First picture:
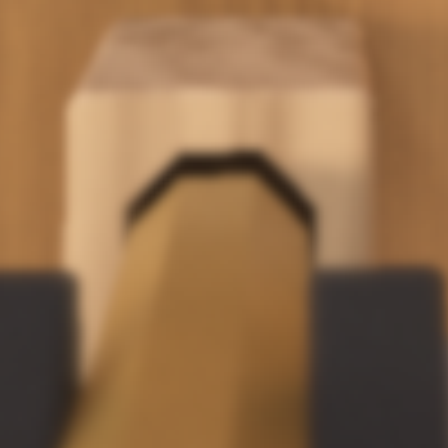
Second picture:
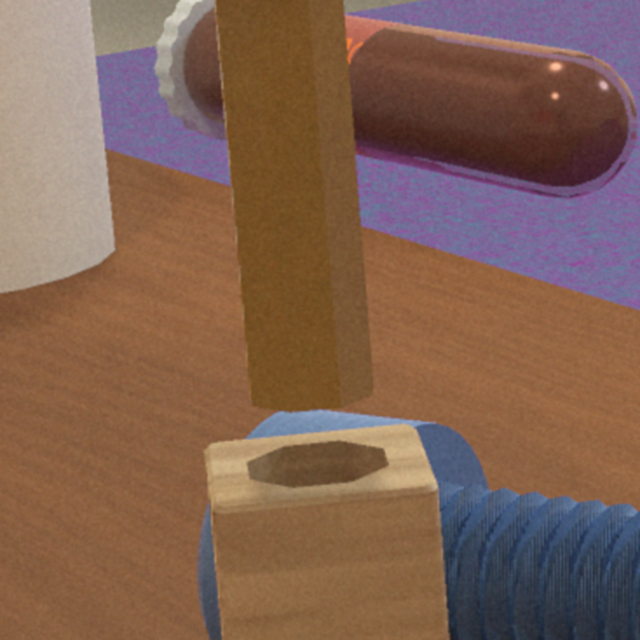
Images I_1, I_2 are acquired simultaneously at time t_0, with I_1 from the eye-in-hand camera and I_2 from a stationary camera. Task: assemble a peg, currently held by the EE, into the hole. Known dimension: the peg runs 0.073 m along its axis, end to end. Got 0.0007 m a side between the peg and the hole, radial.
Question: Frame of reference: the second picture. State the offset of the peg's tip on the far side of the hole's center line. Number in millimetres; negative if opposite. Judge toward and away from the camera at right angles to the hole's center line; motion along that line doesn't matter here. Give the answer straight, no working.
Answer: 0
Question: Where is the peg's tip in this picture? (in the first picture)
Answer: (218, 267)
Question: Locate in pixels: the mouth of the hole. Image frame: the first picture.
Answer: (220, 249)
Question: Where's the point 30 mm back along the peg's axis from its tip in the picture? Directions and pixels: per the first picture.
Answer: (200, 393)
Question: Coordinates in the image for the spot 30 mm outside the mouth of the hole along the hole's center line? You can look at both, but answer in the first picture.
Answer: (204, 366)
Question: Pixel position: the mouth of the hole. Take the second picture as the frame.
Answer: (317, 463)
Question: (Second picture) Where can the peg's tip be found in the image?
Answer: (311, 393)
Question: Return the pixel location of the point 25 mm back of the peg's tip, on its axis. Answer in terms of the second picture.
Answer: (283, 65)
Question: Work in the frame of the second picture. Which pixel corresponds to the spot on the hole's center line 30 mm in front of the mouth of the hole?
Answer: (284, 73)
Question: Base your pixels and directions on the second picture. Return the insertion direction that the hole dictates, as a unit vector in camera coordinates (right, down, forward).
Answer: [0.08, 0.96, 0.27]
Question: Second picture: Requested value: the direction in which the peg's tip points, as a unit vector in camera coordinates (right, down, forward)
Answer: [0.08, 0.96, 0.27]
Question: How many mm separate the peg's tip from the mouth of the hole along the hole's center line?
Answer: 6 mm
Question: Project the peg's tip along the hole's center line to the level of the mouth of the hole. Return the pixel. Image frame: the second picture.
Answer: (317, 463)
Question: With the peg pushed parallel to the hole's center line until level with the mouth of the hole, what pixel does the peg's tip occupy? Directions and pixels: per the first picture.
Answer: (220, 249)
